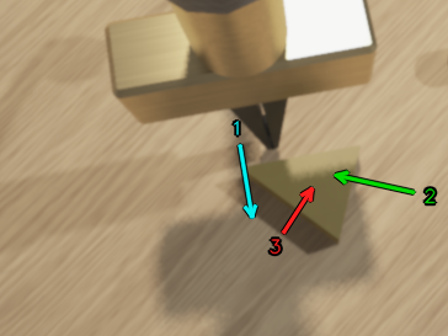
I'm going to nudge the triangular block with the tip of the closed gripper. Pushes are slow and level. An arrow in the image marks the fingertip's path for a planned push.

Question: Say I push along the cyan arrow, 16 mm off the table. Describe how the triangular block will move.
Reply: It slides, and turns counterclockwise by about 40° (seen from above).
